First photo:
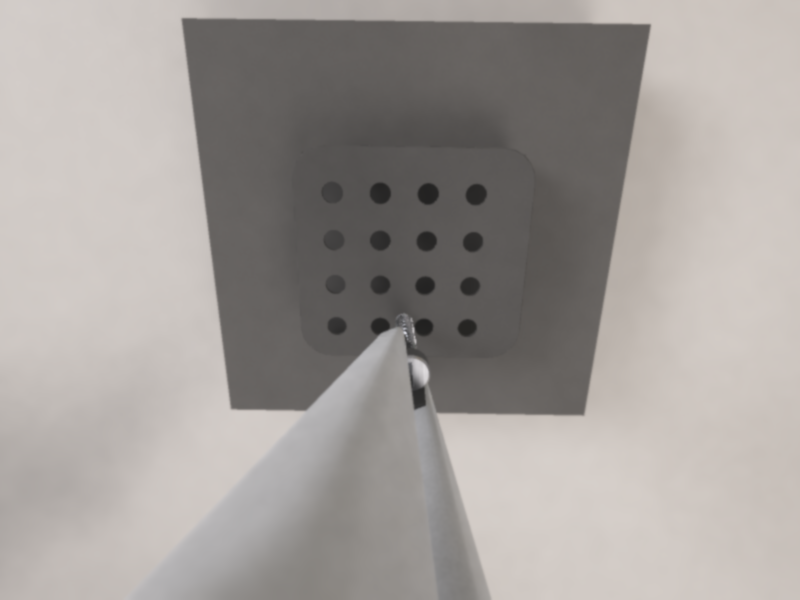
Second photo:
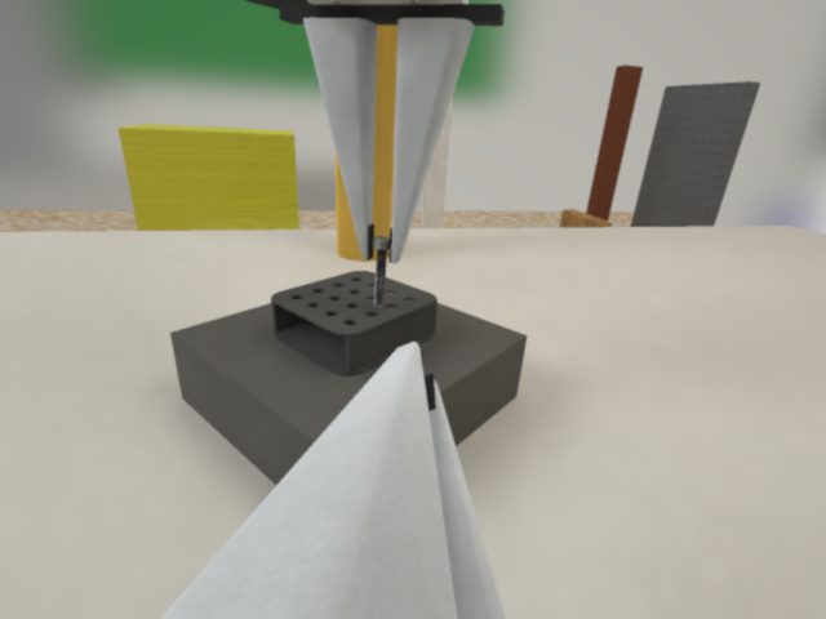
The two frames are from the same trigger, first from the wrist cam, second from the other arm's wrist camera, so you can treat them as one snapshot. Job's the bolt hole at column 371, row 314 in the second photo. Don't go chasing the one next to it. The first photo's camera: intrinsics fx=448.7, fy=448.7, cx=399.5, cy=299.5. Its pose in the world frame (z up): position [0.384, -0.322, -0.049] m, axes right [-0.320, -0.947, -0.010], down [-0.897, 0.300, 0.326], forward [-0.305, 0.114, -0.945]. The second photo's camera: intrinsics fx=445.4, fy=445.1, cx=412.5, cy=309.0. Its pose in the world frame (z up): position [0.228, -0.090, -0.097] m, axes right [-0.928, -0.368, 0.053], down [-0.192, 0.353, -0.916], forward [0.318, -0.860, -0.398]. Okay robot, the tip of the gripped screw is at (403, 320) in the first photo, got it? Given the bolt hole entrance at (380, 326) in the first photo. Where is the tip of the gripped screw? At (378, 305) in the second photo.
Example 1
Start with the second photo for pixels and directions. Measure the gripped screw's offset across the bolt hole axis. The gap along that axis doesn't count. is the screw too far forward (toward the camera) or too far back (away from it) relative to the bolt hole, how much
too far back, 8.2 mm
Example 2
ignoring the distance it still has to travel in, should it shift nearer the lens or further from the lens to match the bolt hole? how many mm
nearer the lens, 8.2 mm
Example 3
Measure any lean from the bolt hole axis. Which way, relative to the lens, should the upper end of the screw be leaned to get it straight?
Toward the lens
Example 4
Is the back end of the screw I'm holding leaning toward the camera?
No.
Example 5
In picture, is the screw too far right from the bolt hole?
Yes
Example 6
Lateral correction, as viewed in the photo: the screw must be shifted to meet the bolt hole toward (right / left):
Left
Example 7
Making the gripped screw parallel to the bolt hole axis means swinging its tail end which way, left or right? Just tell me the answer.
Left
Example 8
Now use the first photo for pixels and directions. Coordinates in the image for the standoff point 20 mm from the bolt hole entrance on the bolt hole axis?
(377, 350)
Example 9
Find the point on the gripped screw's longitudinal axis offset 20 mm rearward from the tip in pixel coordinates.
(406, 344)
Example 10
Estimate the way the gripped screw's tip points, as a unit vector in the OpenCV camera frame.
[-0.04, -0.33, 0.94]
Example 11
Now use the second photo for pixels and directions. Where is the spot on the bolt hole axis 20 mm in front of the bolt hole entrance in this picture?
(372, 280)
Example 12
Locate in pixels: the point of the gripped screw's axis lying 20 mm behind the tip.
(380, 272)
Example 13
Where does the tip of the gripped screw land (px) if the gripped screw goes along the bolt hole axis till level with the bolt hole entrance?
(378, 308)
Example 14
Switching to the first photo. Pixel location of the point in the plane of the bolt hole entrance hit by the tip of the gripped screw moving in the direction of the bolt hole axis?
(403, 319)
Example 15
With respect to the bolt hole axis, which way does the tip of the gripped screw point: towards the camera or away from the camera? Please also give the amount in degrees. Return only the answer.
0°
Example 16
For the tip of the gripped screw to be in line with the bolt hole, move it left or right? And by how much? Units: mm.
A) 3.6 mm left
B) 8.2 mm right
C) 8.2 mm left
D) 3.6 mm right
C
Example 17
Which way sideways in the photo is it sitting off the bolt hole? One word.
right
